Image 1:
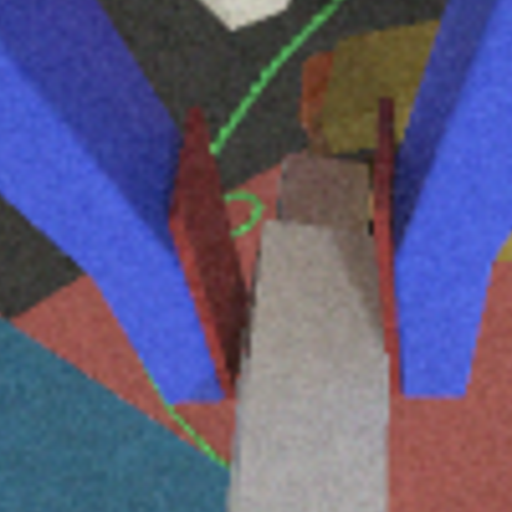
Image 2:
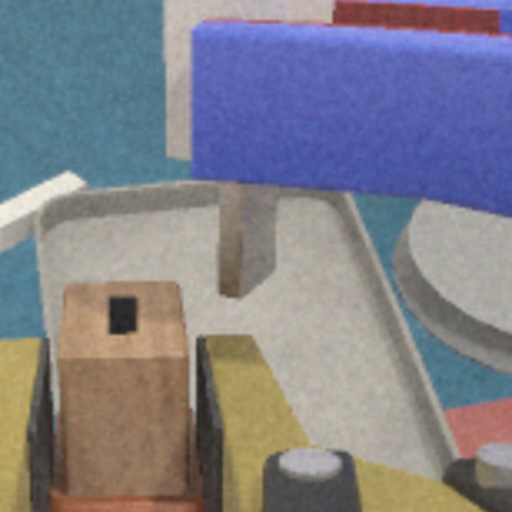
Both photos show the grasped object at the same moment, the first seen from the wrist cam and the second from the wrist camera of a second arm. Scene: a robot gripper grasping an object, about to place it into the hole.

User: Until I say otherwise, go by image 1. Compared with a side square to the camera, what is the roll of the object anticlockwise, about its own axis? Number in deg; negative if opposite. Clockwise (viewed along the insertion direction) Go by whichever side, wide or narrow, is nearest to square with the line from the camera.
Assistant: -8
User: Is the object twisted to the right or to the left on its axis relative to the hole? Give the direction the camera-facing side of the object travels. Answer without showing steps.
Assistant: right
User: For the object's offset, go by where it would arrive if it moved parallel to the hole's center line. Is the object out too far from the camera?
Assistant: No
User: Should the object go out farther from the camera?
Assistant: Yes
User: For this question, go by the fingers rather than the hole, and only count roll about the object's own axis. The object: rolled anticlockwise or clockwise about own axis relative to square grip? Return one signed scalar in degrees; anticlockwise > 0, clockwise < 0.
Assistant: -16
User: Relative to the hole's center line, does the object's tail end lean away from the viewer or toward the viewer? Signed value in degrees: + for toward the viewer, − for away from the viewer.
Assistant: 0
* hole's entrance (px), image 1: (395, 222)
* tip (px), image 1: (326, 165)
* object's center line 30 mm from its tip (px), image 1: (308, 403)
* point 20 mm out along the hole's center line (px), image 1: (391, 366)
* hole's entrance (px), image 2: (122, 314)
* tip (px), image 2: (247, 283)
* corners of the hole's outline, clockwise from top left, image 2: (107, 296), (137, 295), (138, 333), (107, 334)
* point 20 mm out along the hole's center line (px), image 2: (118, 111)
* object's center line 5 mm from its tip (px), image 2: (248, 235)
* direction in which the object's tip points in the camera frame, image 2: [0.01, 0.90, 0.44]
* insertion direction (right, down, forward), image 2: [0.01, 0.90, 0.44]
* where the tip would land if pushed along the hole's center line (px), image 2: (247, 296)
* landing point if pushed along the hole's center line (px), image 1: (326, 156)
